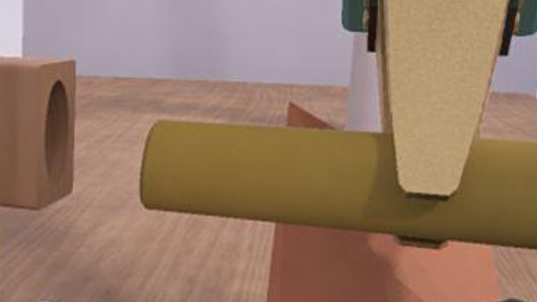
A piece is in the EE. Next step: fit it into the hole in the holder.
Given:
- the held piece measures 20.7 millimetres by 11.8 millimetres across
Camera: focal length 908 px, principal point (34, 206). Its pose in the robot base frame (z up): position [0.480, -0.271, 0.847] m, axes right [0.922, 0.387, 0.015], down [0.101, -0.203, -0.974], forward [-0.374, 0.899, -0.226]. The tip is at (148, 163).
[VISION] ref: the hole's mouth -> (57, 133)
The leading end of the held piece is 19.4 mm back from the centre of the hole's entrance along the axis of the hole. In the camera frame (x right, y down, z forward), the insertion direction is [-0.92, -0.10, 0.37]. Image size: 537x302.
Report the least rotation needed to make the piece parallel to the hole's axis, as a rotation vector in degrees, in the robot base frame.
[0, 1, 4]
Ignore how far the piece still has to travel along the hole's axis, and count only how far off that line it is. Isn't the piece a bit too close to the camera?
No
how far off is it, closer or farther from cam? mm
farther, 8.2 mm
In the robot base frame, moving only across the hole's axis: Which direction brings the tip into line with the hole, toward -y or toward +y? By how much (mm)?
7.2 mm -y
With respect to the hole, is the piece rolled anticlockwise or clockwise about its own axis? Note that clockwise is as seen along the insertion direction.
clockwise
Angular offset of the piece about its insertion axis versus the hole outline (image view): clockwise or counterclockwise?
clockwise
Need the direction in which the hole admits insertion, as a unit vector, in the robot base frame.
[-1.00, 0.00, 0.00]
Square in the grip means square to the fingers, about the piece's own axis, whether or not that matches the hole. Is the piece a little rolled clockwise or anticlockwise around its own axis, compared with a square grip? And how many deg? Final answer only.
25° anticlockwise
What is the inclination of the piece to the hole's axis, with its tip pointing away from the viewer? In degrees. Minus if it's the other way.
4
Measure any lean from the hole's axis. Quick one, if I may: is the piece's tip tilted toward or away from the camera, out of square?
Away
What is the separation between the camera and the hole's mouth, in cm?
20.4 cm
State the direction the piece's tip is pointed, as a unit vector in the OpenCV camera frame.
[-0.90, -0.10, 0.44]
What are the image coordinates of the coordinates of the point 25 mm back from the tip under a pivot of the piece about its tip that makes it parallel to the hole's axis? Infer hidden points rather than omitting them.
(261, 173)
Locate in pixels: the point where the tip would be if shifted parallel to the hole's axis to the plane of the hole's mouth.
(67, 157)
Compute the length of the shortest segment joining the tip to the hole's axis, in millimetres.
9.7
